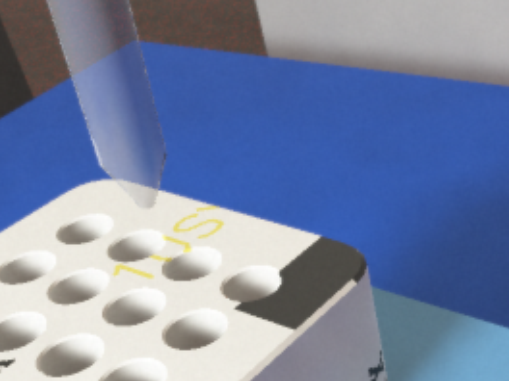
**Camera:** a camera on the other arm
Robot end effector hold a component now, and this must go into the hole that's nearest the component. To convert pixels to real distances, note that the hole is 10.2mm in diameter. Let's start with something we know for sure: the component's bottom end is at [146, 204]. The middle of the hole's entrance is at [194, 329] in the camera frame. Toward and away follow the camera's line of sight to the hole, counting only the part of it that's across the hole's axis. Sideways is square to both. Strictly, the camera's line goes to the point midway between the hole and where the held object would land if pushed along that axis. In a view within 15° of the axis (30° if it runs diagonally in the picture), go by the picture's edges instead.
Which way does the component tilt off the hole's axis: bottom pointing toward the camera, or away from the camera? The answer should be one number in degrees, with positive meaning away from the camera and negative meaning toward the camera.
9
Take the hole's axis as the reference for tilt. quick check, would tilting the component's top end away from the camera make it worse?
no
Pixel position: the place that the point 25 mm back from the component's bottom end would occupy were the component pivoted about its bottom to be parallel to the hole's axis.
[84, 31]
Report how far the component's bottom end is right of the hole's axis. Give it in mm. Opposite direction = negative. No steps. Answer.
-0.5
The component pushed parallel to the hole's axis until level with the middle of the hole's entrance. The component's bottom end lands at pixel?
[192, 331]
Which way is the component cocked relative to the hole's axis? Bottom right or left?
Left
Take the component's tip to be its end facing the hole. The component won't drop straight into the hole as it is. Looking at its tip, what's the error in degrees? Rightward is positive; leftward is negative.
-3°
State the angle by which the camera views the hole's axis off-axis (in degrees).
55°
